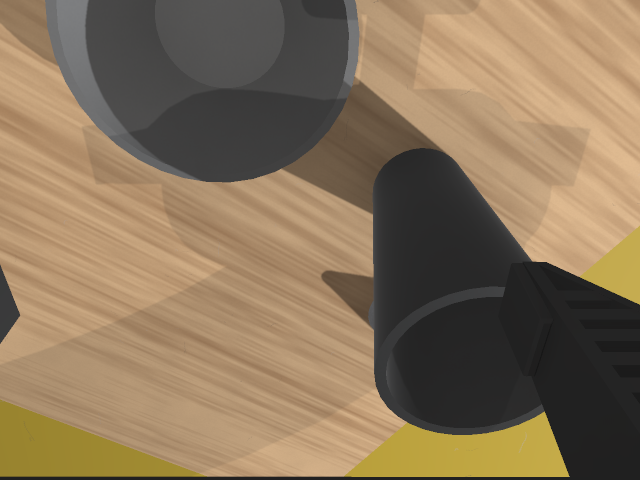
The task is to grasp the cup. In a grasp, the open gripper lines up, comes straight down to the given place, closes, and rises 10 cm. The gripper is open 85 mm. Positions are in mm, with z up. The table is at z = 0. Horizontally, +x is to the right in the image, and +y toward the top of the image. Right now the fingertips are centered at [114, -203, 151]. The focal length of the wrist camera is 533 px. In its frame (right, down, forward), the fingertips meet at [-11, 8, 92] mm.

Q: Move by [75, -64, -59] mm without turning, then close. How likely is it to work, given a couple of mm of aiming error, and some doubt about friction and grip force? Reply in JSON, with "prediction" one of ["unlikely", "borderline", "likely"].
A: {"prediction": "unlikely"}

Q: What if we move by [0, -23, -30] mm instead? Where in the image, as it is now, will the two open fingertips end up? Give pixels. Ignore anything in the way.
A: [101, 285] and [449, 286]

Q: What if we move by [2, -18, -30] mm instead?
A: [103, 268] and [459, 269]
